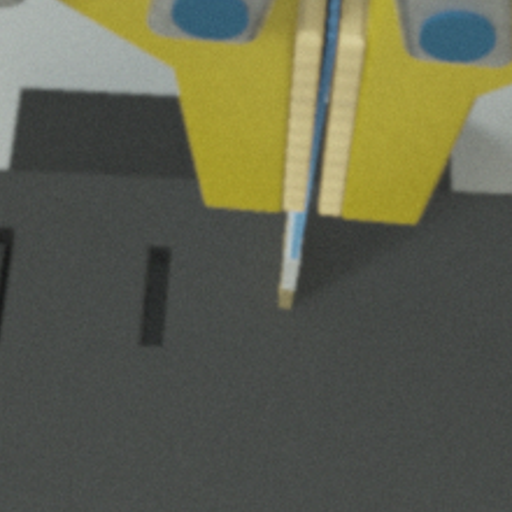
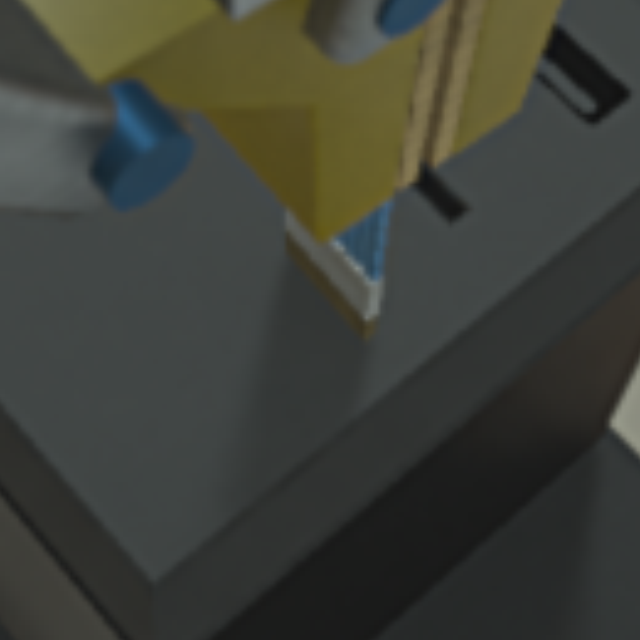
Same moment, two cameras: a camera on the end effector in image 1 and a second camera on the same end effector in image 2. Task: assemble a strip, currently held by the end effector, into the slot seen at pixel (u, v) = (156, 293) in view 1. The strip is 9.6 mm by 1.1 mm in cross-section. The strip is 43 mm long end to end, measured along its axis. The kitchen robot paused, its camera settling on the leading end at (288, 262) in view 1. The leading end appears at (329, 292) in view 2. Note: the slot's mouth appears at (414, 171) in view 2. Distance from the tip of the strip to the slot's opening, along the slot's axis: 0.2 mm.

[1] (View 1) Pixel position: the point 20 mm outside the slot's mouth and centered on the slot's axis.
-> (148, 187)
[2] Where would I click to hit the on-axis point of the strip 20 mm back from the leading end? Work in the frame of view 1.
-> (307, 155)
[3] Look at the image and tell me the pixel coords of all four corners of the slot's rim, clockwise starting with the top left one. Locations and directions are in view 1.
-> (150, 243), (171, 244), (163, 344), (141, 343)
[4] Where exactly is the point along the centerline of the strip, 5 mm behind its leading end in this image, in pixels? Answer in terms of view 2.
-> (332, 264)
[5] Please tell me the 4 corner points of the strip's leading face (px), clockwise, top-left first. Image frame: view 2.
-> (285, 252), (296, 244), (375, 333), (364, 342)
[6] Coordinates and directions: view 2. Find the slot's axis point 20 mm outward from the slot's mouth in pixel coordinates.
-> (442, 29)
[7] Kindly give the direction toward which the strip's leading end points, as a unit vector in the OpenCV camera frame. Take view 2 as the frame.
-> [-0.05, 0.49, 0.87]
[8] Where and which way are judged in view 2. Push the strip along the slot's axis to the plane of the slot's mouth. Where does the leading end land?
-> (329, 293)
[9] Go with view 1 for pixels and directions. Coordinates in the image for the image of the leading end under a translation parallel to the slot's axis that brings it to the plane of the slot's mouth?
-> (288, 263)
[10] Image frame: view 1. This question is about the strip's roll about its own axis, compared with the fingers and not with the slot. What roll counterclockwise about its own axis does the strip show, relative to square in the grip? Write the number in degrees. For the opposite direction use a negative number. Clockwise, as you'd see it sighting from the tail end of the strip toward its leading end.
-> 0
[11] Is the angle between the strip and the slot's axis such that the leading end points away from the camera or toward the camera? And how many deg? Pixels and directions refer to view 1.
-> 0°
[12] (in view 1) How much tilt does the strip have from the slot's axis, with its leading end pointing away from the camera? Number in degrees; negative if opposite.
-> 0
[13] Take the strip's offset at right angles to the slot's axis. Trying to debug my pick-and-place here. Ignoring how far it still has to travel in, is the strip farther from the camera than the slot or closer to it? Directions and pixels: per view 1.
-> Farther
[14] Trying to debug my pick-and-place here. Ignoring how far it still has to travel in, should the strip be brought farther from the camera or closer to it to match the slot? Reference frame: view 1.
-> Closer
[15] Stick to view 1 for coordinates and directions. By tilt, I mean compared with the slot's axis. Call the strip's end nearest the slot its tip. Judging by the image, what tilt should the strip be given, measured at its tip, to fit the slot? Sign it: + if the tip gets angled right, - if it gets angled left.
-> 2°
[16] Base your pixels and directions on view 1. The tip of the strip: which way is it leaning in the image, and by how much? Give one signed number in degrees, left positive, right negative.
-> 2°
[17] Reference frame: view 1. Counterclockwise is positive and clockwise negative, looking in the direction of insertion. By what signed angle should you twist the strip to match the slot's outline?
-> +3°
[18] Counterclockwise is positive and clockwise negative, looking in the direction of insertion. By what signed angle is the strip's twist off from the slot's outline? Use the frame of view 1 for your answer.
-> -3°
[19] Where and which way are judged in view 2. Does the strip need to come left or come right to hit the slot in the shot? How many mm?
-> Right, 4.9 mm
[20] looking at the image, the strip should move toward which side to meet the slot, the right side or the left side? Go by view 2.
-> the right side
